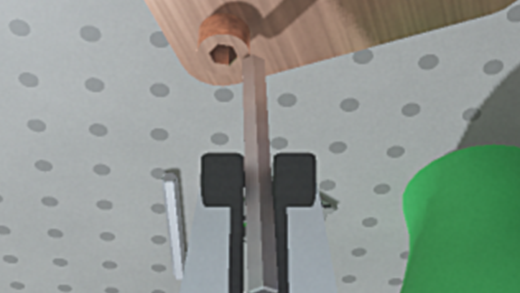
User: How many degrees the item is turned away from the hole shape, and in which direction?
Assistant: 20° clockwise

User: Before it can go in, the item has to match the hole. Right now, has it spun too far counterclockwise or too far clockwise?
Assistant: clockwise

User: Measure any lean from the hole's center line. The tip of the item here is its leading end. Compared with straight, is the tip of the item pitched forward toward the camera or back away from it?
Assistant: The tip is pitched back away from the camera.

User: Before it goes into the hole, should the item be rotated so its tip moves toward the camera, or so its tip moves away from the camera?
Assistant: It should be rotated so its tip moves toward the camera.

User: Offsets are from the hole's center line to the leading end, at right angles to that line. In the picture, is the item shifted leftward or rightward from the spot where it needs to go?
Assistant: It's shifted rightward.

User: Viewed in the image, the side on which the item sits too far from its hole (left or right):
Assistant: Right

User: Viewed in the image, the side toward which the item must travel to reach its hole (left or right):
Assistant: Left

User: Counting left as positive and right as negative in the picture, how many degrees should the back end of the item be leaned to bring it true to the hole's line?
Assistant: 2°

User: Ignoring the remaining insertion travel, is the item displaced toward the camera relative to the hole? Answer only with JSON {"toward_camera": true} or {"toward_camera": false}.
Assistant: {"toward_camera": false}

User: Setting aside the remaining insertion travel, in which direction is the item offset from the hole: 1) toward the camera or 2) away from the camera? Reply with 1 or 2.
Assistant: 2

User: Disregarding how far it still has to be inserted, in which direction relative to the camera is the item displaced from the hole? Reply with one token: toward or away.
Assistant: away
